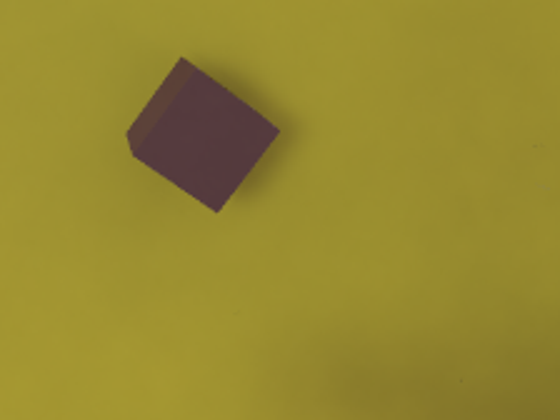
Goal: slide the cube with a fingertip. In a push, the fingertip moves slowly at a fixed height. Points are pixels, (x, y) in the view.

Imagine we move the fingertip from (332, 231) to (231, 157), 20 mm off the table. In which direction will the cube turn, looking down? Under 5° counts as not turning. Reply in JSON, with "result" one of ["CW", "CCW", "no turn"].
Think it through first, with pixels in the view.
In the view, it goes mostly left.
The center of mass is at (199, 131).
The push's line passes through the center of mass.
Pushing left, through the center of mass, slides it with almost no turn.
Answer: {"result": "no turn"}
